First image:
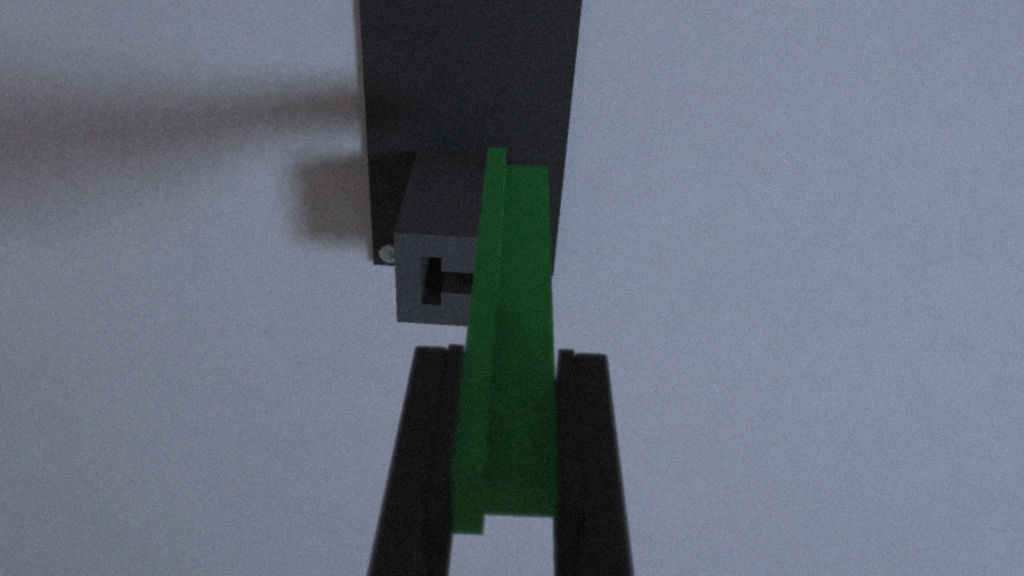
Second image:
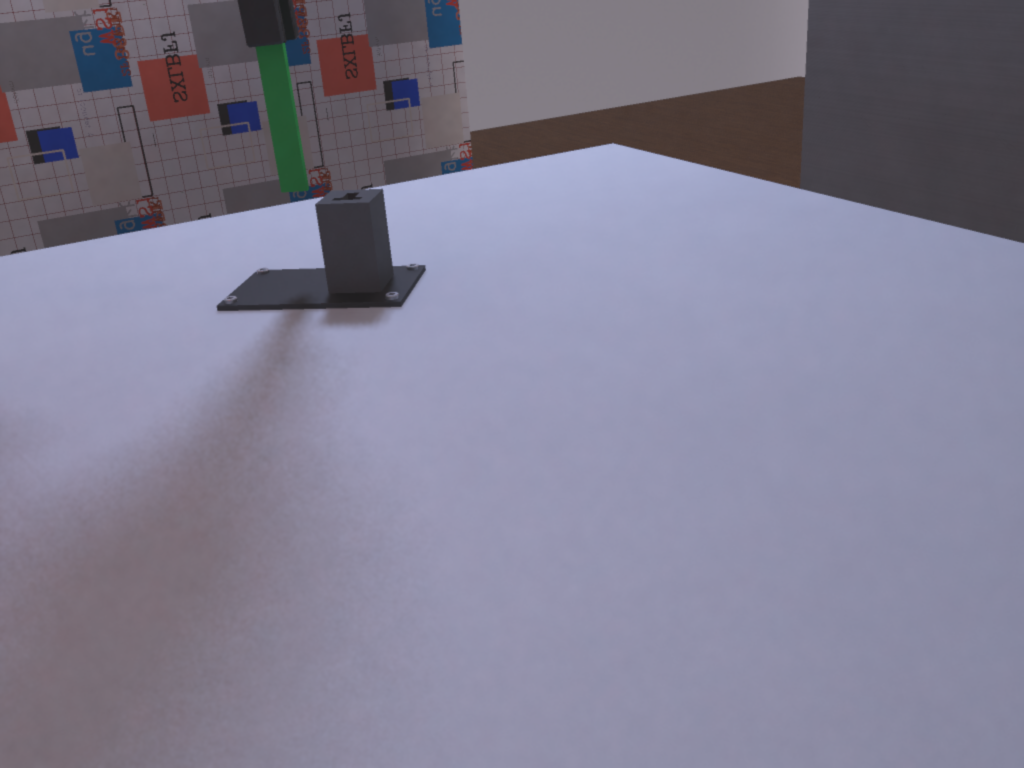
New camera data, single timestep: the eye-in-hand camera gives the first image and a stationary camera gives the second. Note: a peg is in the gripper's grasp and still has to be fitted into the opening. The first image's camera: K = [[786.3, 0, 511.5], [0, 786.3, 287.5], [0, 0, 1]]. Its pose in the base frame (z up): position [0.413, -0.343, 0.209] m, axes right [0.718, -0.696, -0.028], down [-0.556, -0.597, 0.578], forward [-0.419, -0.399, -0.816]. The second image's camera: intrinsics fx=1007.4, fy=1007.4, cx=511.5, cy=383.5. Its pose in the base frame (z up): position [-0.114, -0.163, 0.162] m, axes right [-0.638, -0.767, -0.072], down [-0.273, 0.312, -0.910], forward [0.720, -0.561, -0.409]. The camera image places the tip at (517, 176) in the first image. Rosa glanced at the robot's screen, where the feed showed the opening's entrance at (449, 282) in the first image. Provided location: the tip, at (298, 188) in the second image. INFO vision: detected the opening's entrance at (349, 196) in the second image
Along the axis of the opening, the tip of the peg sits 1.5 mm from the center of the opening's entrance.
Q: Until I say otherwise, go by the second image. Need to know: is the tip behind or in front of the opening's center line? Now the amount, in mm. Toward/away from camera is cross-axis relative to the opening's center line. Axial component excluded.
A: Behind, 24 mm
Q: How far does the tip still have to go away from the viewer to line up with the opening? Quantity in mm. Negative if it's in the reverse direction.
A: -24
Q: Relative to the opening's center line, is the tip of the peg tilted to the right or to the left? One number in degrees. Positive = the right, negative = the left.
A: 1
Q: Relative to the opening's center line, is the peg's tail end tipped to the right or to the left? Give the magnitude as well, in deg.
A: Left, 1°
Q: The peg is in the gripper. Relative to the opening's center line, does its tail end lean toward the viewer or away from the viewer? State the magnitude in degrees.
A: Away, 1°
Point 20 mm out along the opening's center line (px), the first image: (441, 332)
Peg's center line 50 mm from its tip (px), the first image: (512, 306)
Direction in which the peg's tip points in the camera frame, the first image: [0.02, -0.57, 0.82]
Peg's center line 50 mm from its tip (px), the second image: (280, 87)
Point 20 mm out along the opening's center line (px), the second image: (344, 155)
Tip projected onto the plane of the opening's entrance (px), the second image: (298, 191)
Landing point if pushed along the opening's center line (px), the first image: (517, 173)
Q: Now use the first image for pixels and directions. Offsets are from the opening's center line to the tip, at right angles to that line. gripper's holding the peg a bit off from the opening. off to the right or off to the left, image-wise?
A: to the right
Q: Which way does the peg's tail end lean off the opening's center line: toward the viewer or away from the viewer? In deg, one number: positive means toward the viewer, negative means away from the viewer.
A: 1
